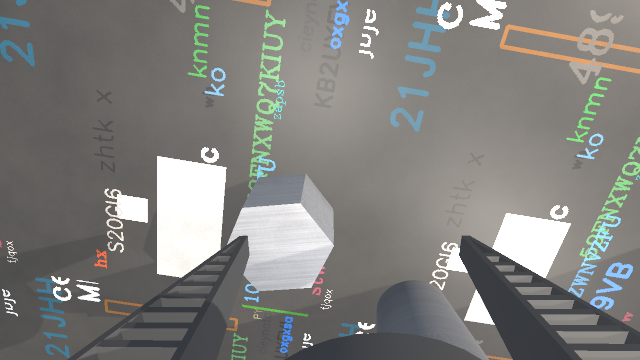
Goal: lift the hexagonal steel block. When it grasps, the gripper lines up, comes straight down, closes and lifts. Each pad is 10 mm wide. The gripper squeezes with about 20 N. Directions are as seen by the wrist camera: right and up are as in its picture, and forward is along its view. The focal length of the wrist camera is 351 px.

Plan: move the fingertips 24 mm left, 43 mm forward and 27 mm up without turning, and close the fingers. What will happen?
It slips out as the fingers close.
